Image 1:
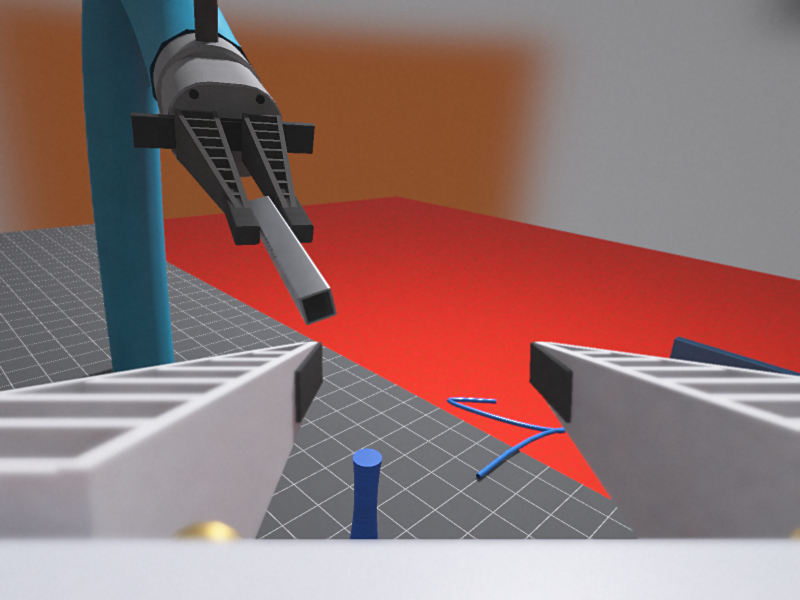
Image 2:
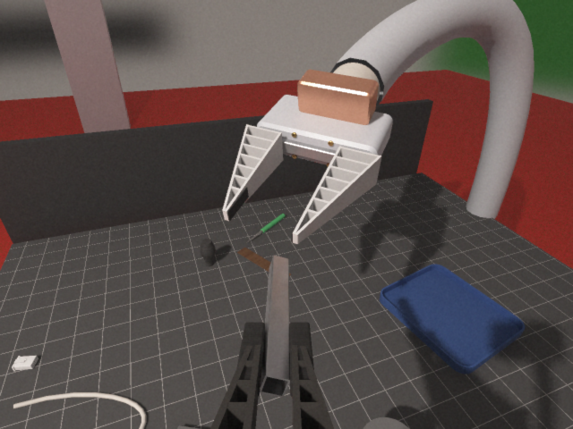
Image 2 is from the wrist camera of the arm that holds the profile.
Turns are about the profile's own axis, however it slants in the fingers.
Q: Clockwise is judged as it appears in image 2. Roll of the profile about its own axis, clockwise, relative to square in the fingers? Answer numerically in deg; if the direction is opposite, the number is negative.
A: 16
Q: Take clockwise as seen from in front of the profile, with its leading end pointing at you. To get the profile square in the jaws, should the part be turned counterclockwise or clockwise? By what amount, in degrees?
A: Clockwise, 16 deg
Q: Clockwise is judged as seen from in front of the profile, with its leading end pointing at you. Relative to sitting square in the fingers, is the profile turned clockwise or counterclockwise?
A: Counterclockwise
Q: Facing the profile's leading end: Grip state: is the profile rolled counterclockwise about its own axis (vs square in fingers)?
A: Yes
